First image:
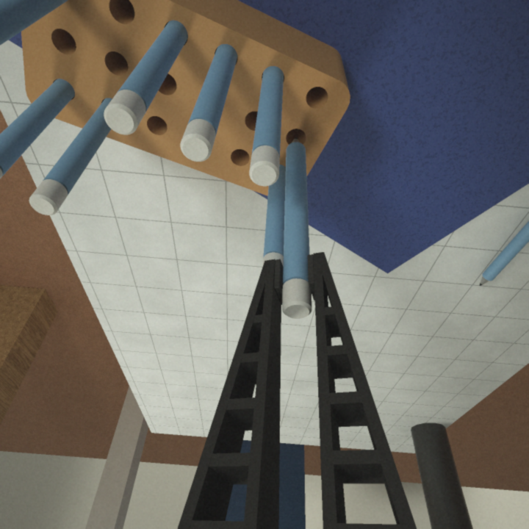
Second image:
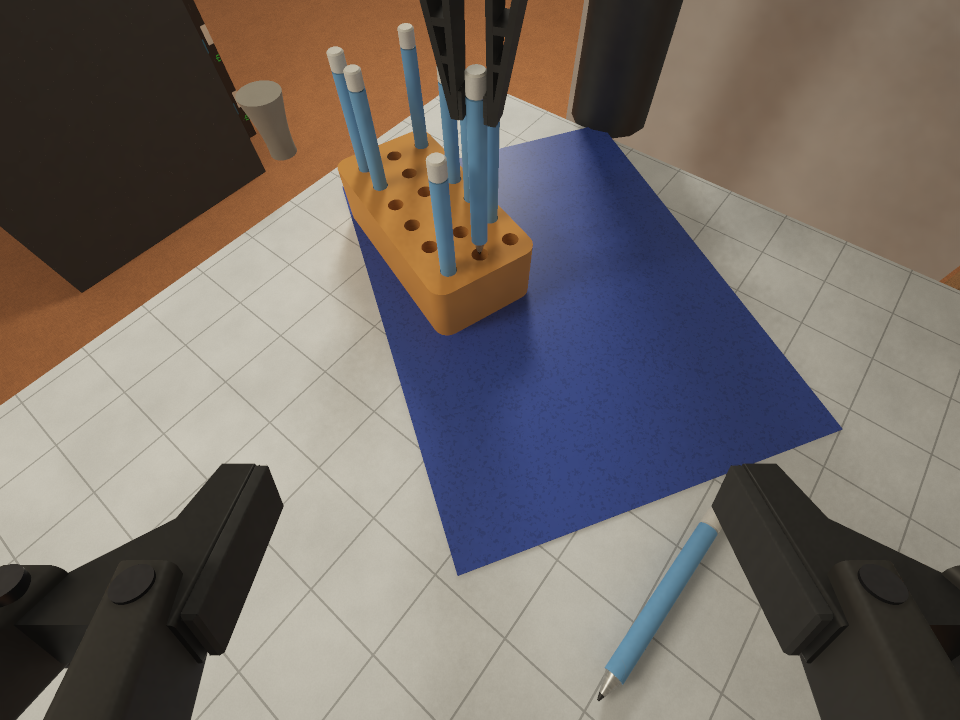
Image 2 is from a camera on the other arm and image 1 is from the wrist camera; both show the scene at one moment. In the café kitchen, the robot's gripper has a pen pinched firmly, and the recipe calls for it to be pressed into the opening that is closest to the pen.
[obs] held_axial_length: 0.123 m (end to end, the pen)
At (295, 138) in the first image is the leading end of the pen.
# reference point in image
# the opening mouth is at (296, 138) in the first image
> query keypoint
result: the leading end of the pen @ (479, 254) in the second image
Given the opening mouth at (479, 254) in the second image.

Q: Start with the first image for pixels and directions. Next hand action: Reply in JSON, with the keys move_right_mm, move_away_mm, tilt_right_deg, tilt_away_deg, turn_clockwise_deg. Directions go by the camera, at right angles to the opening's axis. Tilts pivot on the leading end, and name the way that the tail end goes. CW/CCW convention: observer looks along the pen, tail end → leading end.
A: {"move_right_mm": 0.2, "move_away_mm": 0.1, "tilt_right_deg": 0, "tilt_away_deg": 0, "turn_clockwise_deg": 0}
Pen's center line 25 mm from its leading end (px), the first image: (295, 161)
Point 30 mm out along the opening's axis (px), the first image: (296, 167)
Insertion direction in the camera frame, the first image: [0.05, -0.74, 0.67]
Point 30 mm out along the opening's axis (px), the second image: (479, 221)
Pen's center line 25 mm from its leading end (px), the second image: (479, 227)
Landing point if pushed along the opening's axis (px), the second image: (479, 254)
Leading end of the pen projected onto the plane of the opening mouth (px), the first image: (295, 138)
